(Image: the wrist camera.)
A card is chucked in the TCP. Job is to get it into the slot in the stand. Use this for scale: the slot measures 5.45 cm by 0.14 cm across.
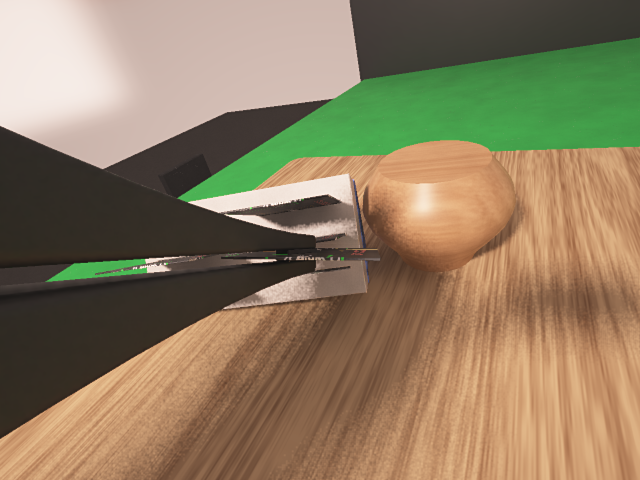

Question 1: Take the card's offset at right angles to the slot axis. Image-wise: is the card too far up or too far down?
Too far up
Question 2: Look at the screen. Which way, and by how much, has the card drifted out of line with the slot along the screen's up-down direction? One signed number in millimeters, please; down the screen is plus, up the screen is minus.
-16 mm
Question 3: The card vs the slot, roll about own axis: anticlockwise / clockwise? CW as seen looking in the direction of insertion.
clockwise
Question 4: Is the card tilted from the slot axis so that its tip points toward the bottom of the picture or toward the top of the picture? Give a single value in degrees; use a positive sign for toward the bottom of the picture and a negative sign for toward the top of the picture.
+3
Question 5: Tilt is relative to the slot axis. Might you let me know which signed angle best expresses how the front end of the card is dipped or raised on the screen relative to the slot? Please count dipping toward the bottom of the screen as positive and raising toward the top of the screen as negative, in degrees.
+3°
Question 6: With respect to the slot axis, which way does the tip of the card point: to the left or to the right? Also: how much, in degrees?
0°
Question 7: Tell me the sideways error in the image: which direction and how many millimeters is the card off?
Right, 16 mm
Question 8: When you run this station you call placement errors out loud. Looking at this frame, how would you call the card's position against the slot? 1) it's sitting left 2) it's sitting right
2
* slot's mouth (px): (307, 272)
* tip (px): (330, 248)
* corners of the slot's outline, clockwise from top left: (267, 276), (348, 266), (349, 268), (267, 279)
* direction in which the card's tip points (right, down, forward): [0.15, 0.00, 0.99]
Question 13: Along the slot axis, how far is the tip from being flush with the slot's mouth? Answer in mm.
Can't tell exactly when looking along the axis: about 0 to 15 mm. A look from the side would settle it.
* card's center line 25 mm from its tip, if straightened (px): (323, 252)
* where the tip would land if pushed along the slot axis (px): (332, 247)
